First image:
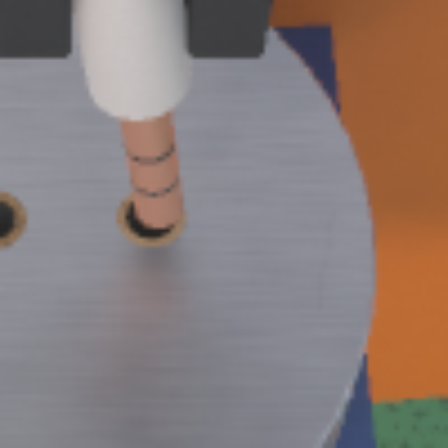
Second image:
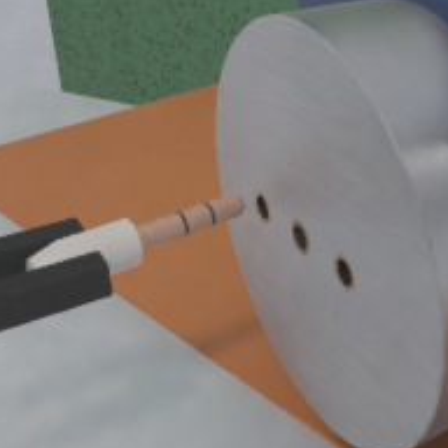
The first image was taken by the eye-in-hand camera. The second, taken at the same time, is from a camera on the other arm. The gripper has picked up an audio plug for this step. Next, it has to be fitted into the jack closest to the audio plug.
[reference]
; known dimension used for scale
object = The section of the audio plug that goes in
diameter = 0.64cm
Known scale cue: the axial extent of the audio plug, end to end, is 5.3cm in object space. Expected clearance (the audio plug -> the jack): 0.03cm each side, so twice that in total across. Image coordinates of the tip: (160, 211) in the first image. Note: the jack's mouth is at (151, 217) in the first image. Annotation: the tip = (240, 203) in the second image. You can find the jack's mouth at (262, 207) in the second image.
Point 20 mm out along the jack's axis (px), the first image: (154, 134)
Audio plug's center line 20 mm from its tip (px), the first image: (147, 126)
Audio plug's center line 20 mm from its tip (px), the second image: (170, 227)
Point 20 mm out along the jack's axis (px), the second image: (191, 229)
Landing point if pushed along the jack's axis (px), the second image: (260, 197)
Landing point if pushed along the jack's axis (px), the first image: (159, 234)
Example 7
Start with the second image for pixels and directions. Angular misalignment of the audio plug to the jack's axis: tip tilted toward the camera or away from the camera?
Away
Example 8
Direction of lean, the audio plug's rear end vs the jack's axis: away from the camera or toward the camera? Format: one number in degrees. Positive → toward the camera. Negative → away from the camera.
5
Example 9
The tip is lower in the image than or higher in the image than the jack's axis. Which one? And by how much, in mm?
3 mm higher
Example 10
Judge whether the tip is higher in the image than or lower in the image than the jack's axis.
Higher
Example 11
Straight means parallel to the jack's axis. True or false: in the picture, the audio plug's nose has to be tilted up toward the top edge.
False
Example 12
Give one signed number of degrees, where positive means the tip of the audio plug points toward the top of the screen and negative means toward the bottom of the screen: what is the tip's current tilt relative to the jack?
3
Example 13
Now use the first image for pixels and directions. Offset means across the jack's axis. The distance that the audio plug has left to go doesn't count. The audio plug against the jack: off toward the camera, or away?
toward the camera
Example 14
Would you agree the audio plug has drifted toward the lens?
Yes
